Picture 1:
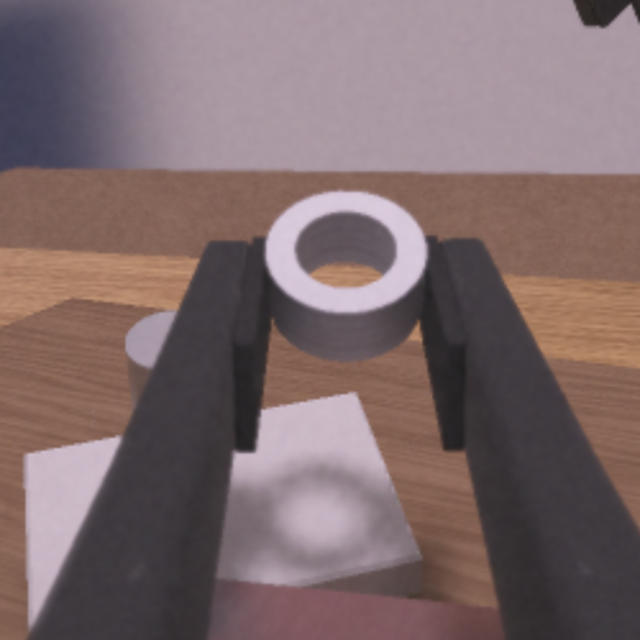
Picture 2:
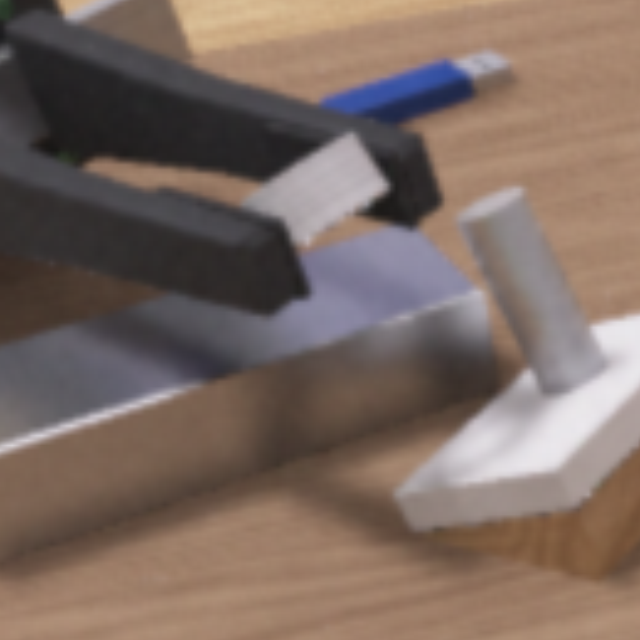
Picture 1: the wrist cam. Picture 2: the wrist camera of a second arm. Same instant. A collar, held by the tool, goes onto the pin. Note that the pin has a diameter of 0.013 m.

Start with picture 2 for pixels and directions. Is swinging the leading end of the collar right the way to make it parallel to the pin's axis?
No
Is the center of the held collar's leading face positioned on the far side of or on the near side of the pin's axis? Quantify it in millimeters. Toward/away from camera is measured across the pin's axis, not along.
9.3 mm to the near side
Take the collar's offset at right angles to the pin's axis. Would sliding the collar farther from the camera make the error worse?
No
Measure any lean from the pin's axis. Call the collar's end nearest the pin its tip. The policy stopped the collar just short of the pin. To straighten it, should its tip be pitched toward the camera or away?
Its tip should be pitched away from the camera.
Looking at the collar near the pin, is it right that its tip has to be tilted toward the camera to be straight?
No
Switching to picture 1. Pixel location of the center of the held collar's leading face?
[345, 299]
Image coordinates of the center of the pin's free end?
[169, 339]
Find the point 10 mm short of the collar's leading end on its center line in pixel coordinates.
[346, 251]
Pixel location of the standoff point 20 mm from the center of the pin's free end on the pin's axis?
[159, 225]
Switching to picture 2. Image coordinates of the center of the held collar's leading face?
[334, 224]
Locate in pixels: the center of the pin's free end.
[488, 204]
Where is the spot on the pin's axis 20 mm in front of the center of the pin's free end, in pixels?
[435, 97]
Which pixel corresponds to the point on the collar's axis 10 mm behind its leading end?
[298, 171]
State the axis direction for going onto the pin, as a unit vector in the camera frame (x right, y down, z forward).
[0.39, 0.84, 0.38]
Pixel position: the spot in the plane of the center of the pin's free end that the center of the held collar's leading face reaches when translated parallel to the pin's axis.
[363, 279]
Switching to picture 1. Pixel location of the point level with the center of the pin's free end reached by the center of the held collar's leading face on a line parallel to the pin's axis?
[345, 356]
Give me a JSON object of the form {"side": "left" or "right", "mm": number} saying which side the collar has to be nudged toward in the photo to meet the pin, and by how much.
{"side": "left", "mm": 25.2}
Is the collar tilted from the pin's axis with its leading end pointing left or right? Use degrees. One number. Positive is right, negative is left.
1
